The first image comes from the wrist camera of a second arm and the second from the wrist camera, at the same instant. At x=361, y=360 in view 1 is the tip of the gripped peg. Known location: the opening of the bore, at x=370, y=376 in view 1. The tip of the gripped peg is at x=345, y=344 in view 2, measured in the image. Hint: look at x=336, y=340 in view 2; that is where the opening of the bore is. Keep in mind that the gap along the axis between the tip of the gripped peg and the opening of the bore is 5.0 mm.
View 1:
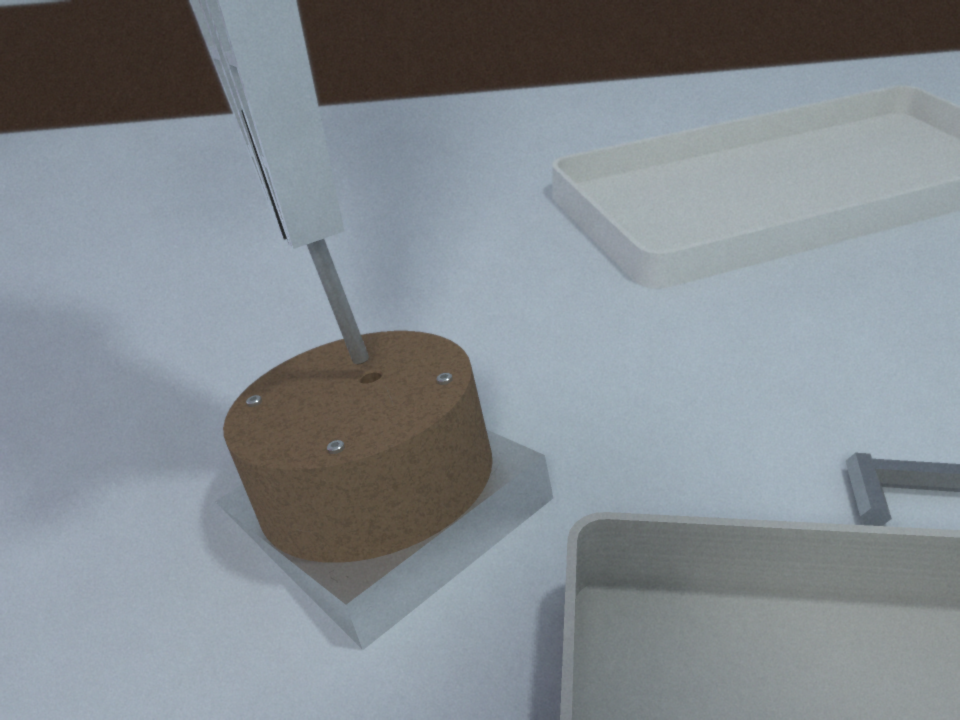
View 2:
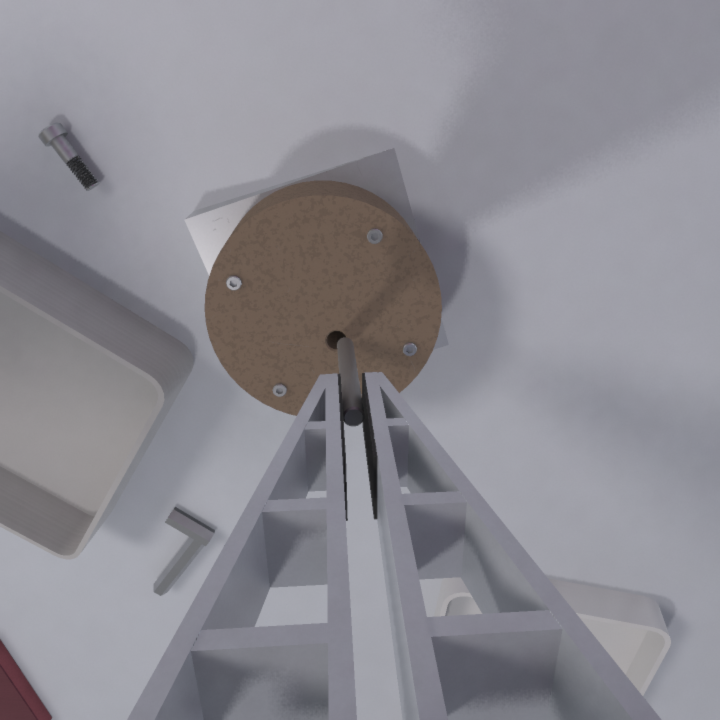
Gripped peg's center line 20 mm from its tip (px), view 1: x=339, y=304
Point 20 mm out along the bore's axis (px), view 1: x=353, y=319
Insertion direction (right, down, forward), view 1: [0.20, 0.86, 0.47]
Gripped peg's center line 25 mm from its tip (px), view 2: x=348, y=373
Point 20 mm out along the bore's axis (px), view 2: x=338, y=366
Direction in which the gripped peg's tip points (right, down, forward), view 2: [-0.06, -0.35, 0.93]
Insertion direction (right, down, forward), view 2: [-0.06, -0.41, 0.91]
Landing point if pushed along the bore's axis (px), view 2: x=344, y=338
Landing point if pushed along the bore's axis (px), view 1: x=365, y=374
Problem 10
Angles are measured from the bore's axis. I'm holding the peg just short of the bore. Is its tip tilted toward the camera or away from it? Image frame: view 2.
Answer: Away from the camera.
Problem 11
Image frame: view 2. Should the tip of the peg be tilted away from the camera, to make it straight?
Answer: No
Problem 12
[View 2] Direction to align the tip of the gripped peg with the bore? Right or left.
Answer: Left
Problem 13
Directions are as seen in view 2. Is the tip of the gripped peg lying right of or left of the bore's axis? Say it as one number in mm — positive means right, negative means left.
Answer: 2.6
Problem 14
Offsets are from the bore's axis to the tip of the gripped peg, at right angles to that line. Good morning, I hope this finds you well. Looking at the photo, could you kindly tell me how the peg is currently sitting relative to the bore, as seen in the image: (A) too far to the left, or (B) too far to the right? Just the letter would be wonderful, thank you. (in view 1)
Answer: A
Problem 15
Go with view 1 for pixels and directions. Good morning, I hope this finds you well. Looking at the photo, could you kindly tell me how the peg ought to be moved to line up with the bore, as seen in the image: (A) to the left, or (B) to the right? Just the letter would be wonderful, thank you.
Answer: B
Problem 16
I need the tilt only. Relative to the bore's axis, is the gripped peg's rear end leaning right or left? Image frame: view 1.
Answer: Left
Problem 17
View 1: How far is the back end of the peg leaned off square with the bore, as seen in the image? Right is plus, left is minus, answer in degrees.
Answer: -4°
